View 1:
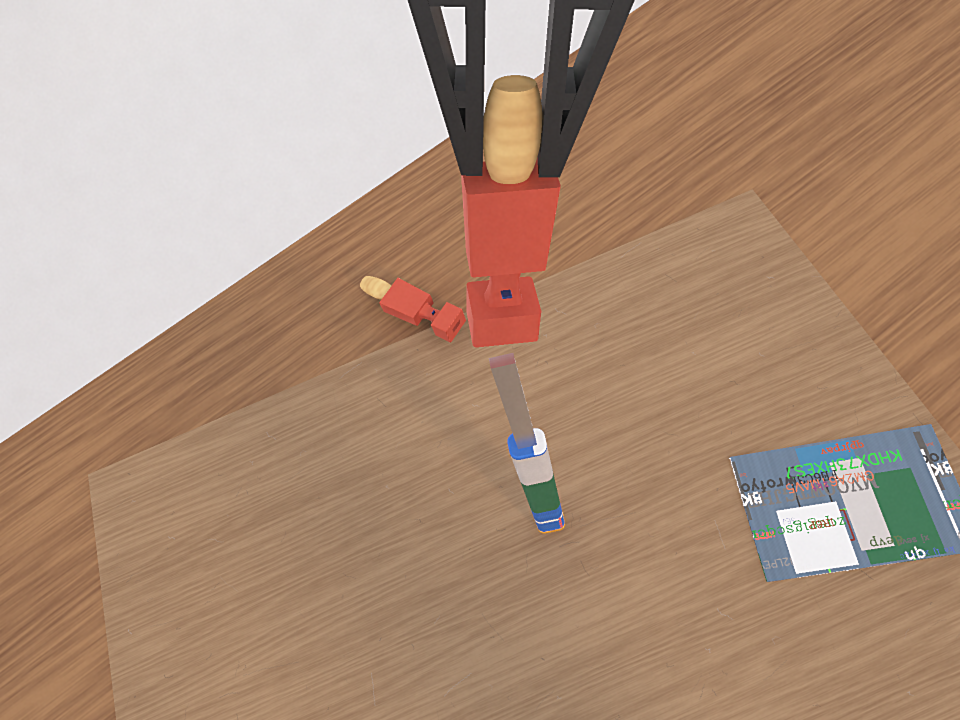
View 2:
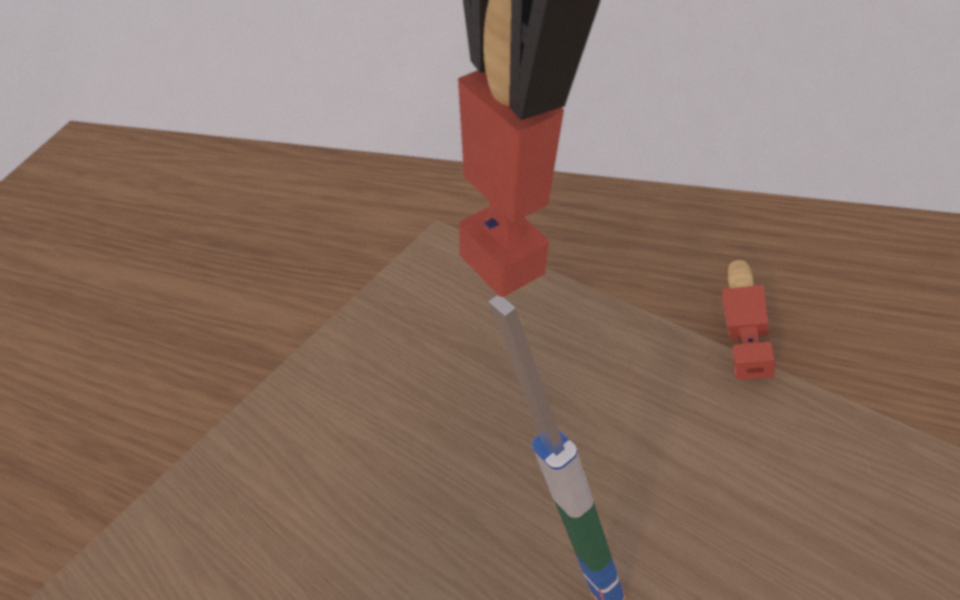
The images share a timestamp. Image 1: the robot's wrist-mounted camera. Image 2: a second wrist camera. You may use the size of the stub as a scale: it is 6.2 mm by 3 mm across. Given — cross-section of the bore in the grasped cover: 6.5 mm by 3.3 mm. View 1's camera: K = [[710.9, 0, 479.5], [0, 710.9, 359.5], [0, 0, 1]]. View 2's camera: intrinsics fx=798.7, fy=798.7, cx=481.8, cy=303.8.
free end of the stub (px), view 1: (502, 360)
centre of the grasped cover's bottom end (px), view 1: (501, 326)
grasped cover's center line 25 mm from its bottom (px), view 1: (506, 243)
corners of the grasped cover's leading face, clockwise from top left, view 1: (466, 310), (529, 304), (538, 342), (473, 348)
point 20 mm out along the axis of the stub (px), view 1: (489, 320)
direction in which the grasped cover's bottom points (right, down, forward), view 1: [-0.01, 0.64, 0.77]
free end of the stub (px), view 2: (501, 304)
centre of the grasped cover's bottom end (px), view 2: (502, 263)
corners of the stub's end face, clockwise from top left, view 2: (488, 301), (498, 294), (515, 307), (504, 315)
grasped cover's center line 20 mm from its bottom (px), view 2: (505, 191)
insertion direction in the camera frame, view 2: [0.26, 0.66, 0.71]
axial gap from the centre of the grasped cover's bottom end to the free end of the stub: 12.4 mm
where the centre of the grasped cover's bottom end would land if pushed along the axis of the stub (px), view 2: (515, 303)
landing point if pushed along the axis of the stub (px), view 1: (508, 350)
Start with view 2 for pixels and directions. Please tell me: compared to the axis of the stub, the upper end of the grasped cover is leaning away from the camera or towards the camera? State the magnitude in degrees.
7° towards
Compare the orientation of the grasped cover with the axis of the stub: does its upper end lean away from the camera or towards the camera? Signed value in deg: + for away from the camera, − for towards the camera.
-7
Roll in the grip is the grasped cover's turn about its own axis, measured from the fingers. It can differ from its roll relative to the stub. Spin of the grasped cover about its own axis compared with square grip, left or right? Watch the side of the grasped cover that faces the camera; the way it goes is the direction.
right
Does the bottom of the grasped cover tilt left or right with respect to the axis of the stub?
left
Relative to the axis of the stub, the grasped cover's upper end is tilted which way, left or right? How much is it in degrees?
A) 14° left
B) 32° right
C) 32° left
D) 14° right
D
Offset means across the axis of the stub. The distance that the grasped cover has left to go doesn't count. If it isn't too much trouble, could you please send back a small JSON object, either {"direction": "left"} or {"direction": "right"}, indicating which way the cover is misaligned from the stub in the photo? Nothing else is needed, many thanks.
{"direction": "right"}
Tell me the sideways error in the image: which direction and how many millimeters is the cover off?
Right, 2.9 mm
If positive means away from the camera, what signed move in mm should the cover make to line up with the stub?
+1.0 mm
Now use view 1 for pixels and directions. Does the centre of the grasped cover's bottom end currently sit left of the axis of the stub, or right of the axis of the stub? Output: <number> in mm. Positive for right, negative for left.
2.2
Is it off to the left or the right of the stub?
right
